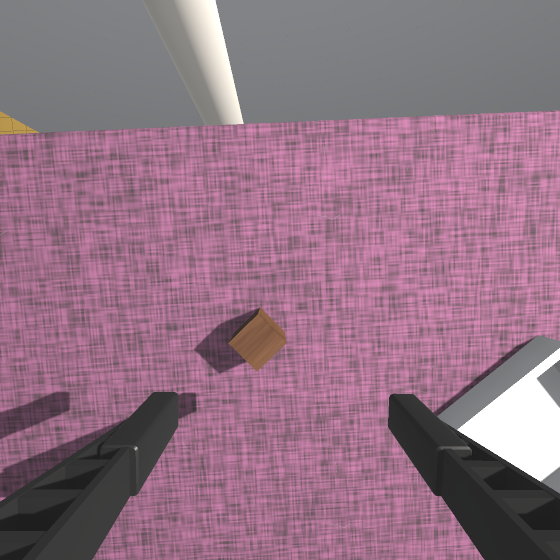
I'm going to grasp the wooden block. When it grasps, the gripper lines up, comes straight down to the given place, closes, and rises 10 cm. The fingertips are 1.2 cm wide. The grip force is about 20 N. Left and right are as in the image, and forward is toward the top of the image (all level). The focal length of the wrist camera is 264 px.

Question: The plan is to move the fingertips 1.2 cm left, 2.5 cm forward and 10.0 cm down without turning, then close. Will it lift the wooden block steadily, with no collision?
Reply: No

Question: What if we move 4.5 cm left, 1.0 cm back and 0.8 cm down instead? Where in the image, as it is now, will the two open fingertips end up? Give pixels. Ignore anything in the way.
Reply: [79, 423] and [275, 424]

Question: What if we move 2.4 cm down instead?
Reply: [196, 382] and [367, 383]

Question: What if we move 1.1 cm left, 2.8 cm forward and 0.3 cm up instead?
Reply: [143, 341] and [364, 344]

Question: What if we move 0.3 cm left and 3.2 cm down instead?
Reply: [195, 375] and [355, 376]

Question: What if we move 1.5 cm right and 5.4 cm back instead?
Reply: [218, 535] and [419, 535]

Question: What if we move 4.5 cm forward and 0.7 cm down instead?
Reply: [182, 294] and [384, 297]

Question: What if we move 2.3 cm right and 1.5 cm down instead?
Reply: [243, 391] and [424, 392]

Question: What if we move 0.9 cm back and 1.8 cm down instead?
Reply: [193, 407] and [370, 408]
